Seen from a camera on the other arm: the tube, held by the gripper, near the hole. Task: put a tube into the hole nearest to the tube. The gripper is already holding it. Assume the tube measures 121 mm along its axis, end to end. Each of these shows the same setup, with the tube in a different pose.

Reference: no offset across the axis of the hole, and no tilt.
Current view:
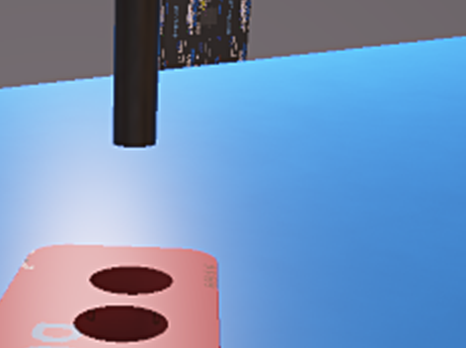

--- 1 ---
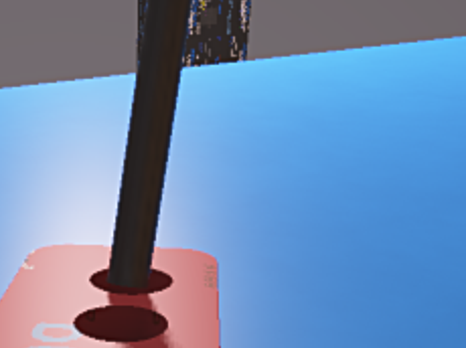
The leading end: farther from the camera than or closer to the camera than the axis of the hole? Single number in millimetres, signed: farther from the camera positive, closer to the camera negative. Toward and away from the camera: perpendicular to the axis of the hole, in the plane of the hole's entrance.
-6

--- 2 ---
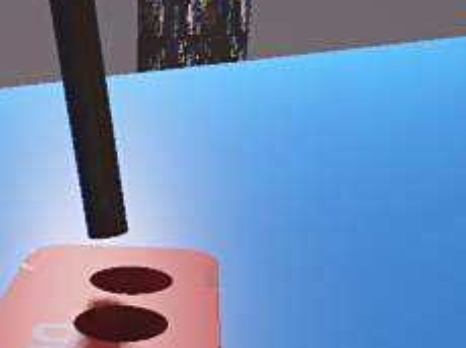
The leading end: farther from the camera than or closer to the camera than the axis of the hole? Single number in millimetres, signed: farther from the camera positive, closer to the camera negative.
+1

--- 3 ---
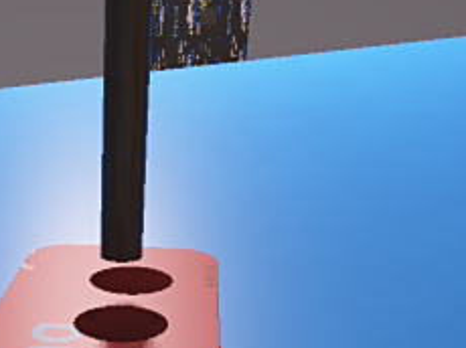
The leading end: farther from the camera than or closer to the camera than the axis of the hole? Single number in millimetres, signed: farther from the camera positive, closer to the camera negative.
-5

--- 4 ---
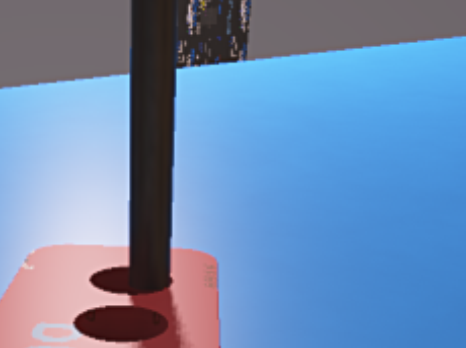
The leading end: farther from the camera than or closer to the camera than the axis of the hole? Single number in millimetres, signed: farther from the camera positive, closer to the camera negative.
-4

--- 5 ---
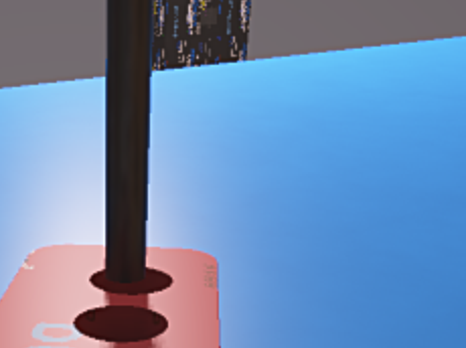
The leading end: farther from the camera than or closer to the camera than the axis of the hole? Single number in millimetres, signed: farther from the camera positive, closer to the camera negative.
-1
